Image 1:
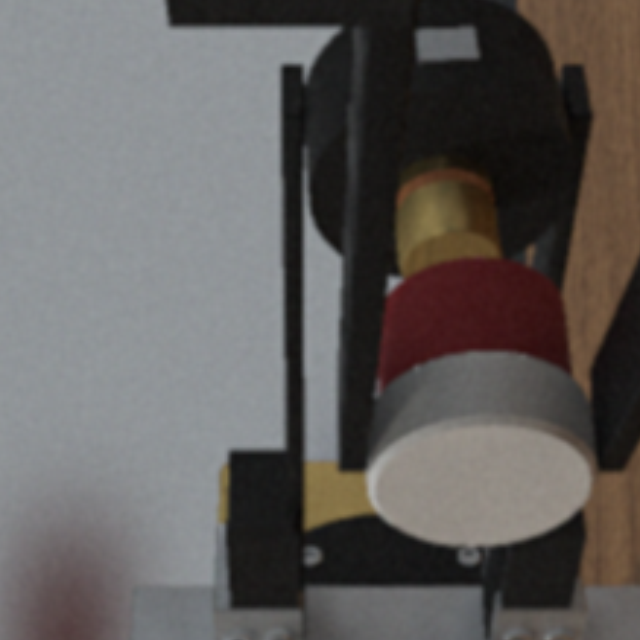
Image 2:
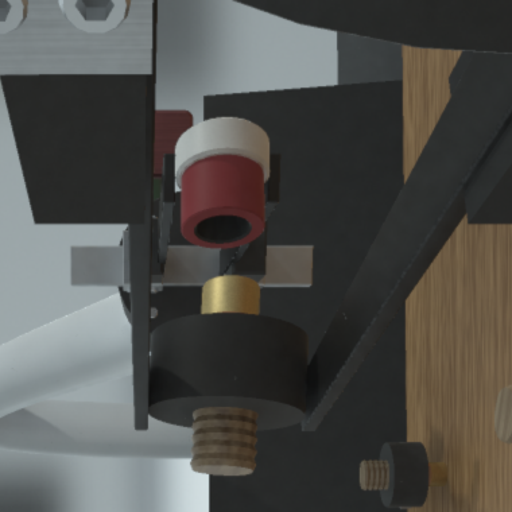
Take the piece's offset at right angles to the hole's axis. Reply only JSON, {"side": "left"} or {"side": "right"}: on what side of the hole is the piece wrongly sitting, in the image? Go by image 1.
{"side": "left"}
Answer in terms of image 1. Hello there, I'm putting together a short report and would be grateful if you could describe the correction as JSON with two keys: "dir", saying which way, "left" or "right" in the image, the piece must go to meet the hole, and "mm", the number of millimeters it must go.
{"dir": "right", "mm": 2.0}
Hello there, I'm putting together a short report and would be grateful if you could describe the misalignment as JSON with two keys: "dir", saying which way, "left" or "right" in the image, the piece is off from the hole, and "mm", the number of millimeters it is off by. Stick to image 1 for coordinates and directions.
{"dir": "left", "mm": 2.0}
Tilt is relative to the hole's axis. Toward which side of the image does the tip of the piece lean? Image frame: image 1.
Right
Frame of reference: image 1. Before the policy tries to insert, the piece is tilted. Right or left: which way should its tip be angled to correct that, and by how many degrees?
Left, 3 degrees
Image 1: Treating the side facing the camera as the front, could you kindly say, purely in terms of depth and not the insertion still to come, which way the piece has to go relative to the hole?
Toward the front
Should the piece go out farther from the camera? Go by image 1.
No
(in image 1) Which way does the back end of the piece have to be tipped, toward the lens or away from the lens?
Away from the lens
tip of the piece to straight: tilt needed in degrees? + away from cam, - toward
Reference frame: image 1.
-2°
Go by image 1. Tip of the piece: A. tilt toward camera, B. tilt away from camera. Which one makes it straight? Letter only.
A
